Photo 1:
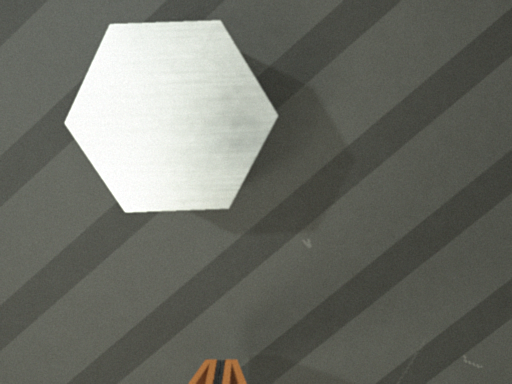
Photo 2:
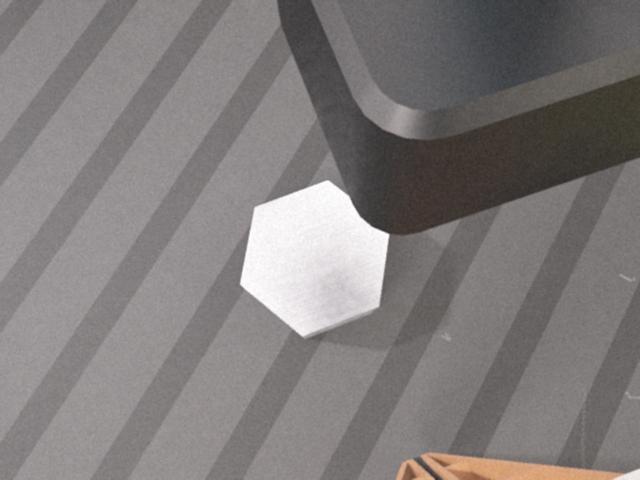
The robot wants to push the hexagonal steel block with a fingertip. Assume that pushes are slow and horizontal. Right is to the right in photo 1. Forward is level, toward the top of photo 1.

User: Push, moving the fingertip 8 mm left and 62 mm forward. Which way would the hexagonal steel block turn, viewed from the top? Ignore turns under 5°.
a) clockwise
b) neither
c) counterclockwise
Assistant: b

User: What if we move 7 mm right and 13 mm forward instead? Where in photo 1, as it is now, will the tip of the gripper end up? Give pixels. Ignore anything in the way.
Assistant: (246, 337)
